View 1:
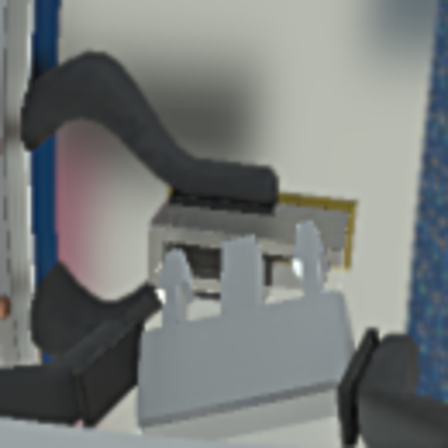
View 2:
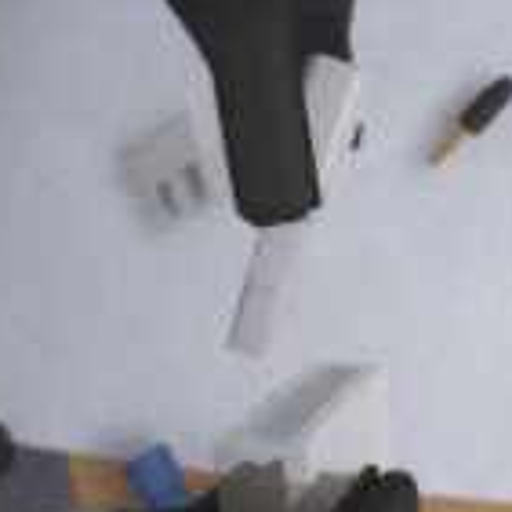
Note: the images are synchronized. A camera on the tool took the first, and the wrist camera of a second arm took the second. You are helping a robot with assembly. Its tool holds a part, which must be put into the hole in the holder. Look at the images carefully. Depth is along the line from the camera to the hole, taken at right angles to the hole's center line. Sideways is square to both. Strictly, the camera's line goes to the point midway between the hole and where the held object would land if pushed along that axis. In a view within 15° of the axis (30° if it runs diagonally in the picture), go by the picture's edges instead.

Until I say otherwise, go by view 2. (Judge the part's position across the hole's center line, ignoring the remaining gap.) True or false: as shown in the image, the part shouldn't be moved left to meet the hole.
True
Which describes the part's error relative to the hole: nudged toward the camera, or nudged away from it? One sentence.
It's nudged away from the camera.
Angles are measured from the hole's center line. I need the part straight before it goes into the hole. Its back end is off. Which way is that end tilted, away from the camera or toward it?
Away from the camera.
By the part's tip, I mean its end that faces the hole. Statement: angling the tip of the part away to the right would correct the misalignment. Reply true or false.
true
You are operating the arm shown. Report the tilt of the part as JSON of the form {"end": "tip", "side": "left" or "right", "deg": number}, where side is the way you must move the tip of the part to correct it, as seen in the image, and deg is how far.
{"end": "tip", "side": "right", "deg": 21.0}
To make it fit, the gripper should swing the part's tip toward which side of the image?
Right
